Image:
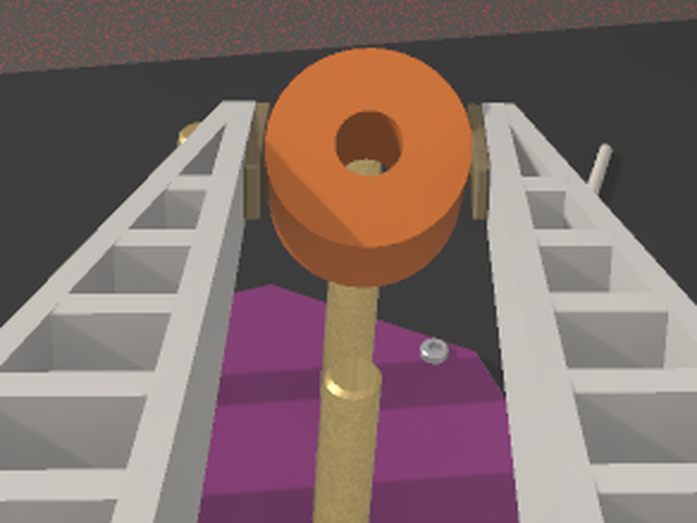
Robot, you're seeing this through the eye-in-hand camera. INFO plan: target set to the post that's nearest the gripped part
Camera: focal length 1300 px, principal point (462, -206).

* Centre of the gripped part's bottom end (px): (365, 189)
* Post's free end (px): (353, 373)
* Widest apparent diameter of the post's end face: 47 px
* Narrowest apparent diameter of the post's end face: 34 px
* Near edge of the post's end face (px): (352, 391)
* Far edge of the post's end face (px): (354, 356)
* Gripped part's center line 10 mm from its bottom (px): (367, 165)
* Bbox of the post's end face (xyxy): [330, 356, 376, 391]
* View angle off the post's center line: 48 deg
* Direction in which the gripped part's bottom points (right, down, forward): [-0.09, 0.60, 0.79]
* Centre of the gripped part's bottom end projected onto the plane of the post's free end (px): (351, 357)
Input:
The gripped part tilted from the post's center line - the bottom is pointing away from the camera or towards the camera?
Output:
Away
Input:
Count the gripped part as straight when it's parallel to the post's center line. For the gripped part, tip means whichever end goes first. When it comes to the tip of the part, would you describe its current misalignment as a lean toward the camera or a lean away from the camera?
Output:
Away
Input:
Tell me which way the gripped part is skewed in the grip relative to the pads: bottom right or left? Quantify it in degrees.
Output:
1 deg left
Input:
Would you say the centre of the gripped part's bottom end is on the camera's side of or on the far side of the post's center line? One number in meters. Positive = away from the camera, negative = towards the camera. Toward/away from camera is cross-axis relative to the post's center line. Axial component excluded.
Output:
0.0035
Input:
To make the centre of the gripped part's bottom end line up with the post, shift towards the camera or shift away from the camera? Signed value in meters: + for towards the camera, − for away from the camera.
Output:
0.0035
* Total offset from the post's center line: 0.0035 m
